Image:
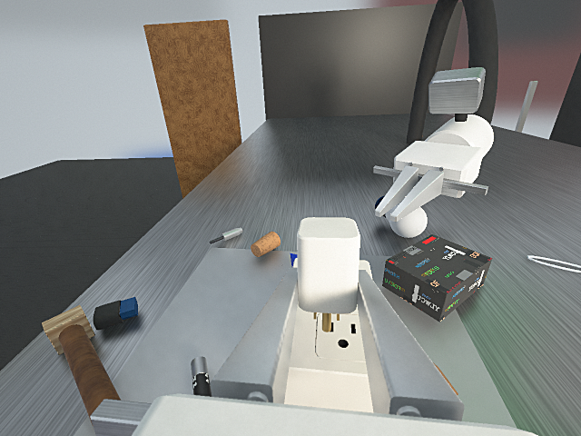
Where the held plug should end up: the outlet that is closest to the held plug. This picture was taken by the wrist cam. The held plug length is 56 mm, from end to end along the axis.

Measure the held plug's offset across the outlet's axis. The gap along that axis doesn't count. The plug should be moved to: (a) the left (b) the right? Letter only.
b
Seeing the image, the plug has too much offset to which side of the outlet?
The left
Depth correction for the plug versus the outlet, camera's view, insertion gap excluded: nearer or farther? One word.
farther
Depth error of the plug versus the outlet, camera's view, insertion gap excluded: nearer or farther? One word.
nearer
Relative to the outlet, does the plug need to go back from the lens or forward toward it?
Back from the lens, 3.7 mm.
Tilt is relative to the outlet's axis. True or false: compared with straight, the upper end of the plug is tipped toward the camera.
False
